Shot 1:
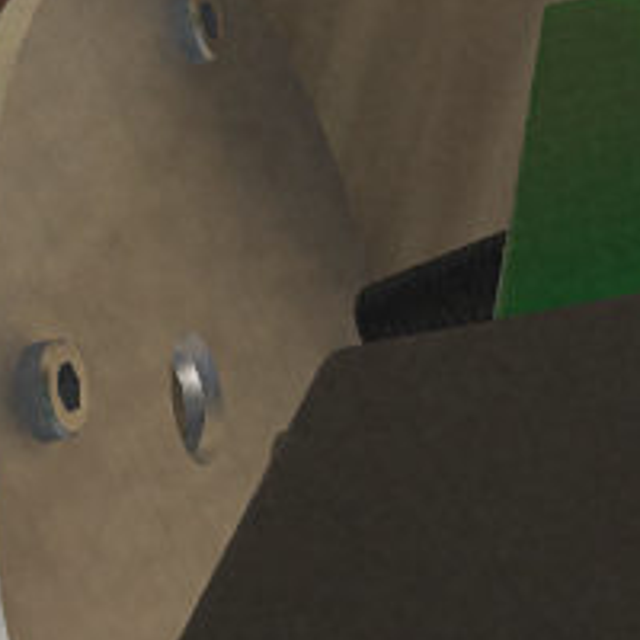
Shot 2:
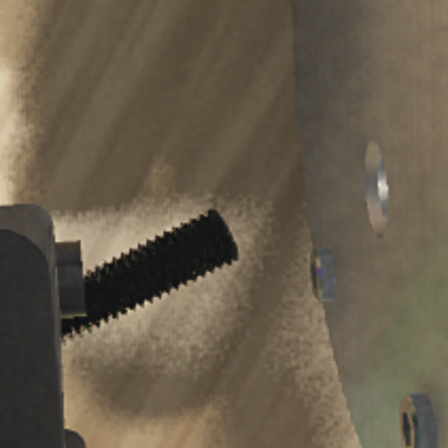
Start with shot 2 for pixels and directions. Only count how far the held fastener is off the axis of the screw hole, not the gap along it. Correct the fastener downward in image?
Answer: No

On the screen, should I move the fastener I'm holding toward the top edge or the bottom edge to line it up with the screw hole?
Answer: top

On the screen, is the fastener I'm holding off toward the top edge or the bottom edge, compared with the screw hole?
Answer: bottom

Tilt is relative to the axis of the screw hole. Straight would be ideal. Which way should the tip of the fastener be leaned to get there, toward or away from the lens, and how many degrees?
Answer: Toward the lens, 5°

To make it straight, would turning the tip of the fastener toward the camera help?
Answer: Yes

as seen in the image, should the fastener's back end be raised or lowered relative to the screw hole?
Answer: it should be raised.

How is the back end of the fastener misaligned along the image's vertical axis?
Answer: Tilted down

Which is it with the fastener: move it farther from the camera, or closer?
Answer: Move it closer to the camera, 1.1 mm.

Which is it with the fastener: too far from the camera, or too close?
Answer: Too far from the camera, 1.1 mm.

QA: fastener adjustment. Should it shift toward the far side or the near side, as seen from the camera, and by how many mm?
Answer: Near side, 1.1 mm
